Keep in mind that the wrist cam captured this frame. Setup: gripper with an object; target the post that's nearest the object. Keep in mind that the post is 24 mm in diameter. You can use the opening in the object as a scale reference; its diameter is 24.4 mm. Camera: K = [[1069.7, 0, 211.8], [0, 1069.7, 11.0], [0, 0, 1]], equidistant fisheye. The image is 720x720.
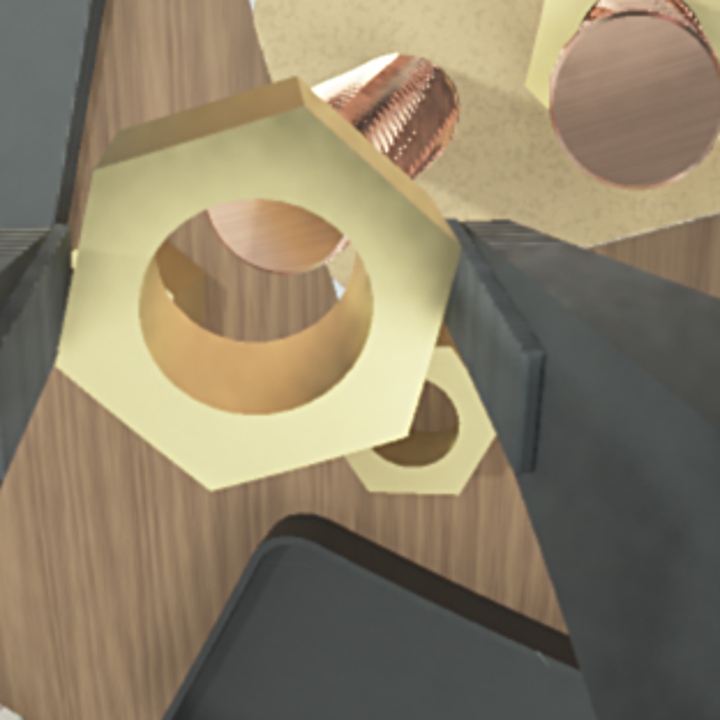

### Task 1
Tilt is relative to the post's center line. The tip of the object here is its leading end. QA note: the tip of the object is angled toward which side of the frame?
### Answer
Left
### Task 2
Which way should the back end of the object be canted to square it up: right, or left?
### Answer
It should be canted left.
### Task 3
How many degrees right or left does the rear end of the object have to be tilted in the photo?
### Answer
21° left.
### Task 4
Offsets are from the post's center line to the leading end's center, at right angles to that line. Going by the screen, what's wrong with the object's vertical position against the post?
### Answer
It's low
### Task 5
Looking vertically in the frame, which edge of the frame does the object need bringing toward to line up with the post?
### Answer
The top edge
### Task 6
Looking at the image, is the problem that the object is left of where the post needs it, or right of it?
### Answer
It's right of it.
